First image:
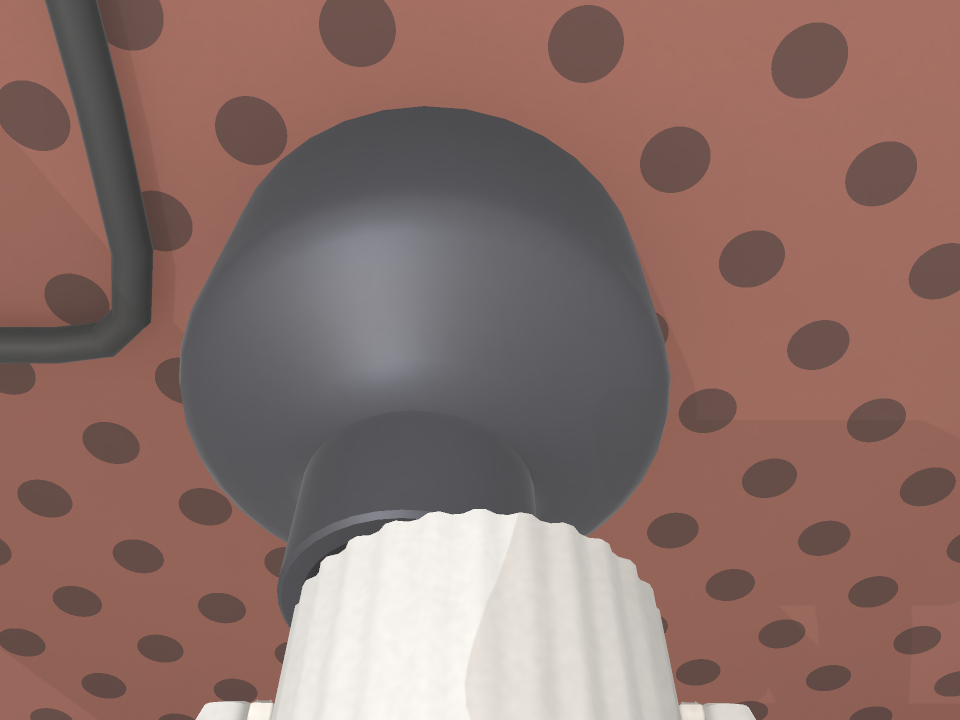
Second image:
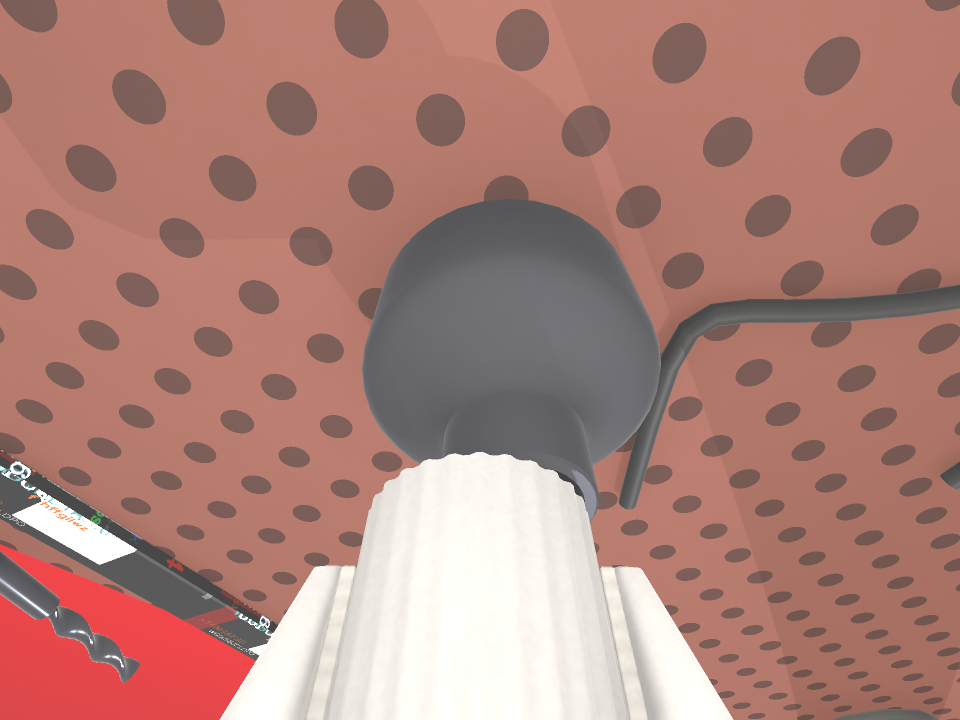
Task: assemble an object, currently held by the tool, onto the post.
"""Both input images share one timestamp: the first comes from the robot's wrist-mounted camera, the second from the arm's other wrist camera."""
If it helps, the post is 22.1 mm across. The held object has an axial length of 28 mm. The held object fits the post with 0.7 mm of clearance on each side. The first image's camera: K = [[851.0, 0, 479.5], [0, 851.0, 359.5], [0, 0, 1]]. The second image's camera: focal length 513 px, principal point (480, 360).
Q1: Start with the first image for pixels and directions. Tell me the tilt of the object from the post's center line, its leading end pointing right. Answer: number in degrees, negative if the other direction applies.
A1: 0
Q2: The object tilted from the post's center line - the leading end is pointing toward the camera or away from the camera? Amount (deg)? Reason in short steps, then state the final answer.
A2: If it were straight, the object would be seen about 54° from end-on
It's seen about 55° from end-on
Its back end leans 55 - 54 = 1° away from the camera, so its leading end points toward the camera
Answer: Toward, 1°
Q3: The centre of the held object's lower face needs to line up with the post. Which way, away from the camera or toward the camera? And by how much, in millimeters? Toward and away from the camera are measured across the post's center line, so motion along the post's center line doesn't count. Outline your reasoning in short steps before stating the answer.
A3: The first image: leading end at (477, 636), post at (409, 607)
The second image: leading end at (478, 528), post at (518, 508)
Let g be the gap along the axis, d the offset away from the first image's camera, and s the offset to the right in the first image
s ≈ 5.6 mm
In the first image it looks 1.8 mm out along the axis: 0.79 g + 0.62 d - 0.03 s = 1.8
In the second image it looks 2.2 mm out along the axis: 0.81 g - 0.58 d - 0.08 s = 2.2
Solving: g = 2.9 mm, d = -0.5 mm
Answer: Away, 0.5 mm
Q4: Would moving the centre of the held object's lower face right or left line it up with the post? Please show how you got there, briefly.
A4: Leading end at (477, 636), post at (409, 607)
Gap along the axis ≈ 3.0 mm
Pushed straight on, it lands at (477, 606)
Its miss has a component of 67.2 px right
Scale that way ≈ 12.03 px/mm
Offset = 67.2 / 12.03 = 5.6 mm
Answer: Left
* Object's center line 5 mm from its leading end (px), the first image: (476, 692)
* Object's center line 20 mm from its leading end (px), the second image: (477, 696)
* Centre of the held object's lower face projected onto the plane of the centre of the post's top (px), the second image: (478, 509)
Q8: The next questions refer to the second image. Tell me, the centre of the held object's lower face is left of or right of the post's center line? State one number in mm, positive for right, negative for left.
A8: -5.6
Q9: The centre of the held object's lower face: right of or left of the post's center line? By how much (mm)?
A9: Left, 5.6 mm
